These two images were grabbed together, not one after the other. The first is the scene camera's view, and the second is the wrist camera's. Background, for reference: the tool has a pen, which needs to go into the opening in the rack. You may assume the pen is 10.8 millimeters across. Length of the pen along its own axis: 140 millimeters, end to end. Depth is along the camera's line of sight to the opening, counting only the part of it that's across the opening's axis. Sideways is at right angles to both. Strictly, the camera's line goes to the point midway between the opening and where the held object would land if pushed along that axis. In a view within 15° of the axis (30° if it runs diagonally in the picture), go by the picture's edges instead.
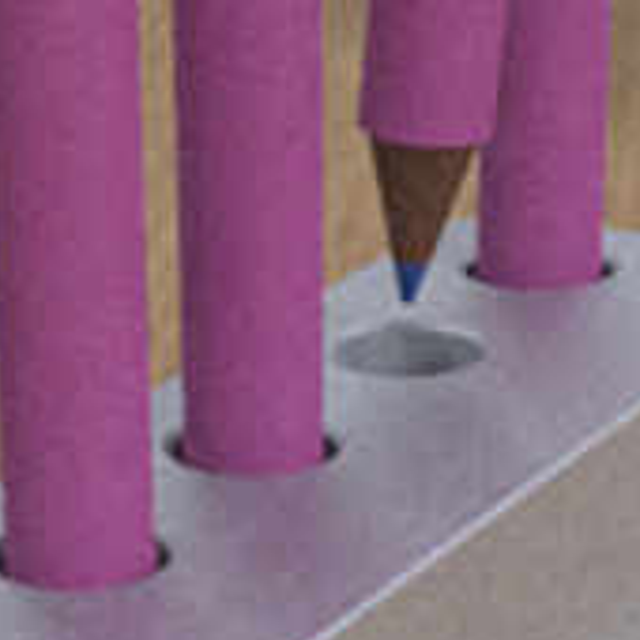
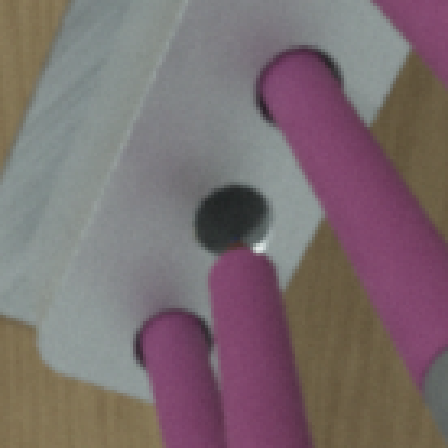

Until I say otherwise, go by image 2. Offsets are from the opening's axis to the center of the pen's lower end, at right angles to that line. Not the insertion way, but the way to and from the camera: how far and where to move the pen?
1.4 mm closer to the camera

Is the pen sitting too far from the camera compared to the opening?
Yes

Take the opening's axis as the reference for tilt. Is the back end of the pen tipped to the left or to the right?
left

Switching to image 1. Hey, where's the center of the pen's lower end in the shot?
(407, 302)

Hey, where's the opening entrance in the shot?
(405, 348)

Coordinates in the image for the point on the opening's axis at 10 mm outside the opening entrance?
(406, 228)

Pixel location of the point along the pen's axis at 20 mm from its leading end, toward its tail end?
(431, 55)

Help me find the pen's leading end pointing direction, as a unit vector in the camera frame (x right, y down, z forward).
[-0.04, 0.88, 0.48]

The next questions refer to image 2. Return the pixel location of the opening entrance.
(233, 223)

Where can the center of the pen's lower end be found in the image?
(236, 240)

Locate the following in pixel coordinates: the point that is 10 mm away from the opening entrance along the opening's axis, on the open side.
(243, 248)

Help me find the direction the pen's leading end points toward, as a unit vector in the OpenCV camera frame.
[0.08, -0.53, 0.84]

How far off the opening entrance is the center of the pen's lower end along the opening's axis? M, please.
0.0034 m

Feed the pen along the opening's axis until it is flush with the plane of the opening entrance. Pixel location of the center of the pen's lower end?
(233, 231)

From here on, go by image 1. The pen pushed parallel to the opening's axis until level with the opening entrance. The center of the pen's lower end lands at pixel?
(406, 342)

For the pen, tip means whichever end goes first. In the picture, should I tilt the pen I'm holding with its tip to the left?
No

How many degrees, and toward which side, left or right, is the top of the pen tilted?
5 degrees, right
